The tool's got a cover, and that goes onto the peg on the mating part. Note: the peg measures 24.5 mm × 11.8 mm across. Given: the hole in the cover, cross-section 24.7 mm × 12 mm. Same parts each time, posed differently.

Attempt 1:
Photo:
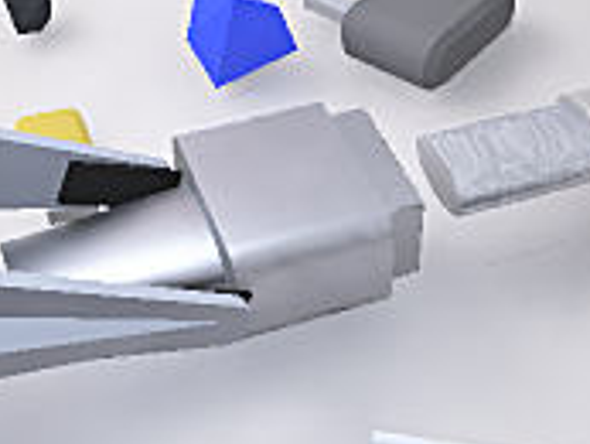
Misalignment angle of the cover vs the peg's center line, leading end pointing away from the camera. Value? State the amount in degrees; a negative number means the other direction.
0
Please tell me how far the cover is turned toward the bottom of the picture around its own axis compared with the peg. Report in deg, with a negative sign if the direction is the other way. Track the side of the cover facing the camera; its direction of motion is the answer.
0
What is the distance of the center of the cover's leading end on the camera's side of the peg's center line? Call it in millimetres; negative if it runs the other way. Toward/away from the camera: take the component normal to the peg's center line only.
0.0
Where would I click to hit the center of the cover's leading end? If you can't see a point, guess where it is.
[390, 188]
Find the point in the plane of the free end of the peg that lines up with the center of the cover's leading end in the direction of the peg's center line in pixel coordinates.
[438, 176]
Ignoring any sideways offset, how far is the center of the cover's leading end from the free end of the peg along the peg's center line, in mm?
11.3 mm

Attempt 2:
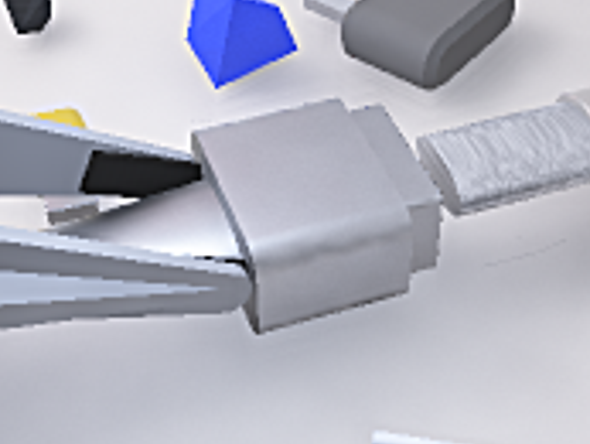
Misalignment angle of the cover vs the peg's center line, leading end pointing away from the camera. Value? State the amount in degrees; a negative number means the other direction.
0
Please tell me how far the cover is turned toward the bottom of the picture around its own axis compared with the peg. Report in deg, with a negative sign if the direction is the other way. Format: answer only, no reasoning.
0
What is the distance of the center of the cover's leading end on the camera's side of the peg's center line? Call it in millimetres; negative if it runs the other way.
0.0
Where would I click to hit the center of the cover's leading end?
[408, 183]
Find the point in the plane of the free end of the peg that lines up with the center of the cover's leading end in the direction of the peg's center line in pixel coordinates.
[438, 176]
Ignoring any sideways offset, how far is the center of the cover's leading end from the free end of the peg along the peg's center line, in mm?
7.1 mm

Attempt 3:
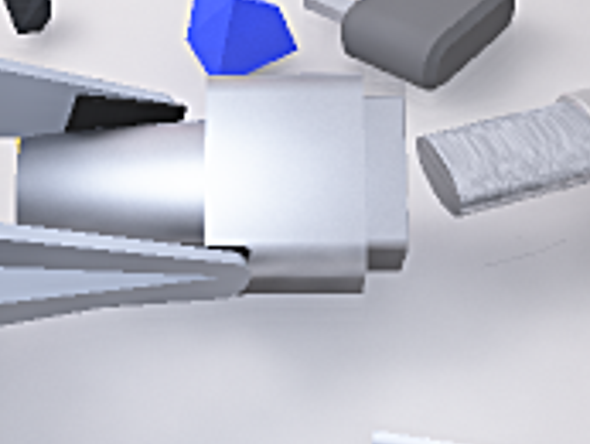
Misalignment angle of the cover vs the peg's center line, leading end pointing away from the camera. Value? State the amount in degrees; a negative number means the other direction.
-14
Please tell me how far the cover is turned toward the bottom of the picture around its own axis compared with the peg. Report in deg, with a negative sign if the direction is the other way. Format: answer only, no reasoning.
29
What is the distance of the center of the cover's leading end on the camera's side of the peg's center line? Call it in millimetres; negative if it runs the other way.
0.0
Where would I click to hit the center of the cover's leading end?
[403, 184]
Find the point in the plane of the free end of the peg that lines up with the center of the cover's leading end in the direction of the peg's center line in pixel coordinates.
[438, 175]
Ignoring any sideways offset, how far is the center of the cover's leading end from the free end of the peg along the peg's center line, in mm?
8.3 mm

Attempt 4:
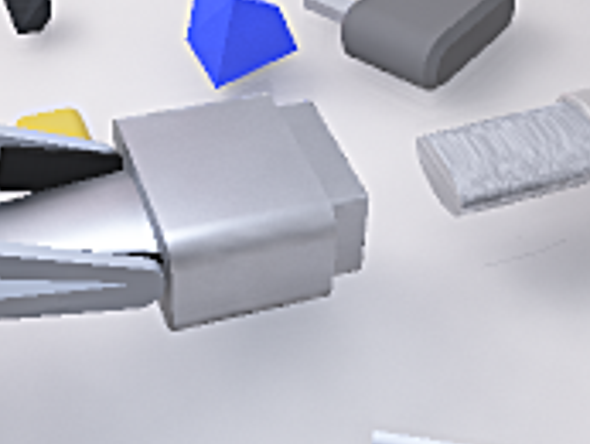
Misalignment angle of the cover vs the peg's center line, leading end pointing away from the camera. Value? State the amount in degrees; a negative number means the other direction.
3
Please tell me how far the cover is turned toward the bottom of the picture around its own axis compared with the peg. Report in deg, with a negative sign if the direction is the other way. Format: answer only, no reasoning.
0
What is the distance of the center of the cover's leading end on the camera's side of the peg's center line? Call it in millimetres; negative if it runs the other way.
3.5
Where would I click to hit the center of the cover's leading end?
[335, 184]
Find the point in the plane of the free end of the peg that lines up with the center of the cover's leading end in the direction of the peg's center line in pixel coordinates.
[439, 158]
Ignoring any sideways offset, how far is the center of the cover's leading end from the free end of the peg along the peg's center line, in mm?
24.0 mm

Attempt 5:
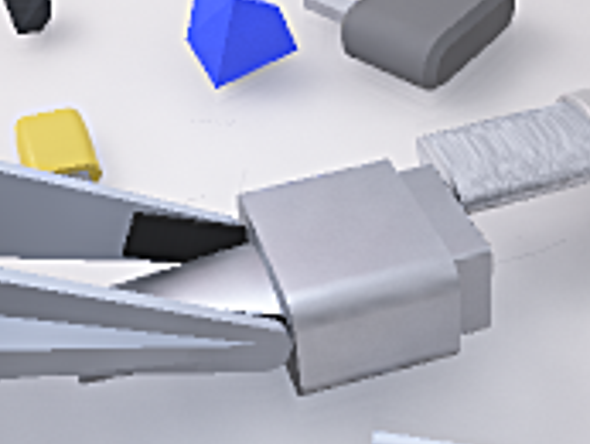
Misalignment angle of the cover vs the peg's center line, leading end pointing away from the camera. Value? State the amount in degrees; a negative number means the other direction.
-4
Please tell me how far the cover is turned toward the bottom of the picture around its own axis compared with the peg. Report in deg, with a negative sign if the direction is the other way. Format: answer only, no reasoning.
-8
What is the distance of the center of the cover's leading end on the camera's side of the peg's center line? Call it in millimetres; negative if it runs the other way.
11.5
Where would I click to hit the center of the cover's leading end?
[460, 243]
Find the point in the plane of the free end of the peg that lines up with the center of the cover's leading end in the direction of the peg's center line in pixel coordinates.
[474, 239]
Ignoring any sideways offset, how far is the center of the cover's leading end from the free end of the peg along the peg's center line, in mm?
3.3 mm

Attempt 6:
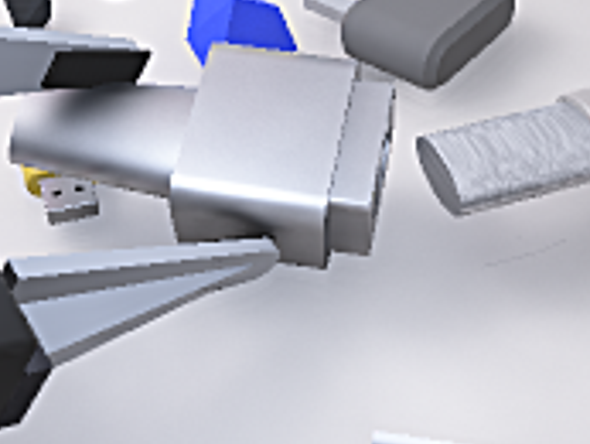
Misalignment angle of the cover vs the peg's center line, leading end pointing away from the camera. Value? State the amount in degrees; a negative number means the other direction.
-22
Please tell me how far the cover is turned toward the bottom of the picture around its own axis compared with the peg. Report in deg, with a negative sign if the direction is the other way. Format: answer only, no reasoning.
15
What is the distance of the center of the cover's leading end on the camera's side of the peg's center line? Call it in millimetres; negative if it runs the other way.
-5.9
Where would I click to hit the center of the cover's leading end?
[382, 170]
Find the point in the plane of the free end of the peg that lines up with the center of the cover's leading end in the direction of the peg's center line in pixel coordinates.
[424, 160]
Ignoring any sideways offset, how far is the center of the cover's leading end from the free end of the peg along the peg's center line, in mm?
10.2 mm

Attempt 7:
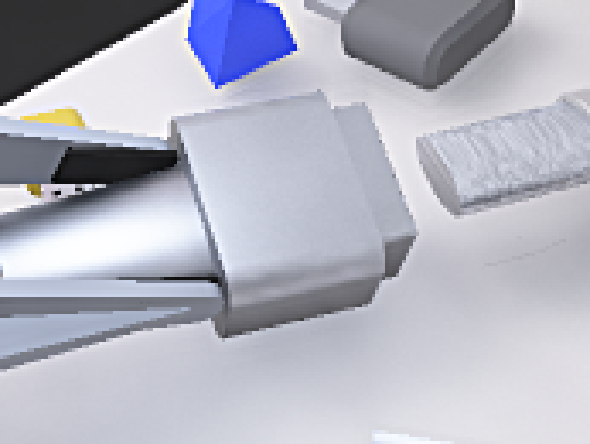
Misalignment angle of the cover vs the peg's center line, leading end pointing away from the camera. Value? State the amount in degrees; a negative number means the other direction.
2
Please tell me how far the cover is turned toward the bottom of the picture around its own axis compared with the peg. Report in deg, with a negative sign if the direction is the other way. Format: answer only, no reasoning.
19
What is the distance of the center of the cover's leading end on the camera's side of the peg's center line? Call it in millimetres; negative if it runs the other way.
-2.9
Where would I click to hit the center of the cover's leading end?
[381, 190]
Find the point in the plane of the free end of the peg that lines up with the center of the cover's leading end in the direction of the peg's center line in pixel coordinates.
[433, 176]
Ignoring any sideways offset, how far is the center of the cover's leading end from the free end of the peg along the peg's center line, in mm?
12.5 mm
